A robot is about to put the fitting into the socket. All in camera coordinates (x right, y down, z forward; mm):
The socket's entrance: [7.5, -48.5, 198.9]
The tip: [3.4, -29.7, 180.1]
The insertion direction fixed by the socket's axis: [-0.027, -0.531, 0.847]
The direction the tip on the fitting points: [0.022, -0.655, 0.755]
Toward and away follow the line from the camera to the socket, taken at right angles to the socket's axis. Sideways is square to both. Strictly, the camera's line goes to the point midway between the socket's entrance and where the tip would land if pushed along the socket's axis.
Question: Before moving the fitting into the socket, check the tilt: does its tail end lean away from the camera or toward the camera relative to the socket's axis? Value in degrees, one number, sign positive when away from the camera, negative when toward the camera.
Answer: 8
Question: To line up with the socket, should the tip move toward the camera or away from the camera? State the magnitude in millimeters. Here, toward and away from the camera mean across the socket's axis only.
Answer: toward, 5.1 mm
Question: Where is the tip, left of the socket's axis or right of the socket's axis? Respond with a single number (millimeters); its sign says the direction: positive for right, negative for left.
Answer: -5.7
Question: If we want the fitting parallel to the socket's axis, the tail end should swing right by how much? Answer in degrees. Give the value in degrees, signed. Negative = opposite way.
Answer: 4
